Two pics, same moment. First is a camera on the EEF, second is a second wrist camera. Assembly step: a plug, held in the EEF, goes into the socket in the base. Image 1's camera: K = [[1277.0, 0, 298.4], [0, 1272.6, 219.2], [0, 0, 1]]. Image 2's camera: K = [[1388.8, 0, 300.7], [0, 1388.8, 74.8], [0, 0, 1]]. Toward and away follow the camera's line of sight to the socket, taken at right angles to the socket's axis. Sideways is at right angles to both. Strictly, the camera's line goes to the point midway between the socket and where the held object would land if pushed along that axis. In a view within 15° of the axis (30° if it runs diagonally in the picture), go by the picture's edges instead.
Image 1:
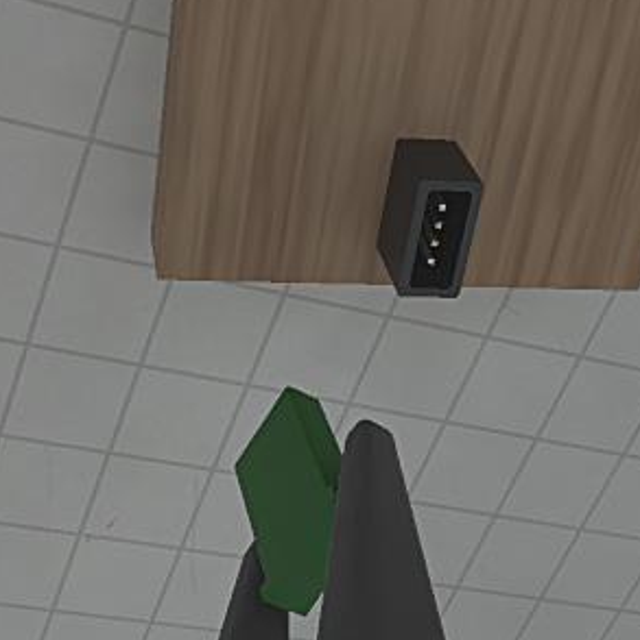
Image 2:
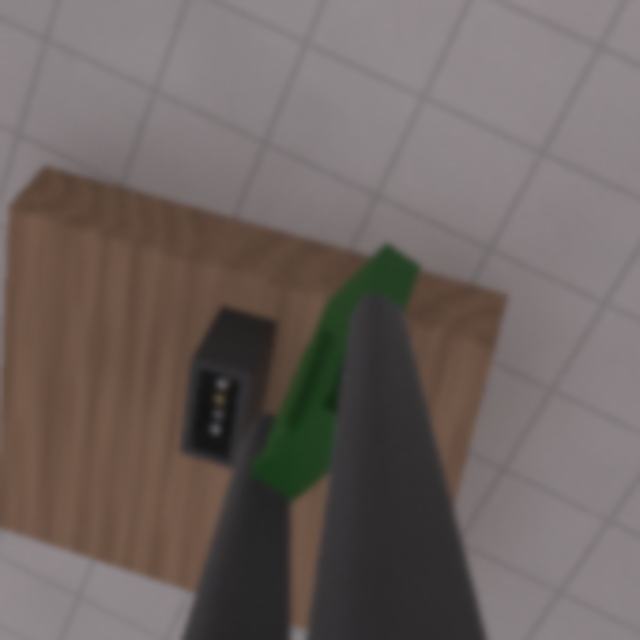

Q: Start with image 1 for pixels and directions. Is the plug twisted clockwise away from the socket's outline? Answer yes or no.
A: Yes
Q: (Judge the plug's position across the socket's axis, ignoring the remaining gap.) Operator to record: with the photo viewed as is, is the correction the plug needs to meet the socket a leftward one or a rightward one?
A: Rightward
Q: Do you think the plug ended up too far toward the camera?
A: No
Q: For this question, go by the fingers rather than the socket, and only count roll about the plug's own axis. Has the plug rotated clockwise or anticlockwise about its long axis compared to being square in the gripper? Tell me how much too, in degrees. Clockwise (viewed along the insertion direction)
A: 0 degrees
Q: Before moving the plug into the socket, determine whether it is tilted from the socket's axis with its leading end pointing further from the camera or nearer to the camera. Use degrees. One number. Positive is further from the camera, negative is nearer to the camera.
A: 7
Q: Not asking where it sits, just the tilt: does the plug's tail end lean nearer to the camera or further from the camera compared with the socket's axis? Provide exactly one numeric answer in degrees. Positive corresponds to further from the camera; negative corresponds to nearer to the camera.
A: -7
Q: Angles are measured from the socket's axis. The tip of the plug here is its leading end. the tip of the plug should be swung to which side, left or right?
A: right
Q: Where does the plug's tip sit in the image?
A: [276, 432]
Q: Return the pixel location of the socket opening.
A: [440, 240]
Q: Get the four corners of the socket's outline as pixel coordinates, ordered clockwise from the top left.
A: [428, 190], [473, 191], [451, 289], [408, 288]
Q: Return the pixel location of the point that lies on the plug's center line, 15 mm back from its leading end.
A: [299, 500]
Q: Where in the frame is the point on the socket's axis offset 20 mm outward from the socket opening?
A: [491, 336]
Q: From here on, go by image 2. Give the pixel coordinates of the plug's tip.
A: [373, 283]
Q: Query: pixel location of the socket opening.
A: [214, 414]
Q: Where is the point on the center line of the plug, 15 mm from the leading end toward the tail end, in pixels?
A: [337, 378]
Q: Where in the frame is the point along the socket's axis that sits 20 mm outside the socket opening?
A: [156, 527]
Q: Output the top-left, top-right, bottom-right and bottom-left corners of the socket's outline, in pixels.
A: [199, 367], [241, 379], [228, 460], [188, 448]
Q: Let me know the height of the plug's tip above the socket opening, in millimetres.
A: 1.7
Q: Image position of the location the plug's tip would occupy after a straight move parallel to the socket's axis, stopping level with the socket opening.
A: [376, 274]
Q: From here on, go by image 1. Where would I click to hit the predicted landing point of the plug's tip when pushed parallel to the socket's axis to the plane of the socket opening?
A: [273, 424]
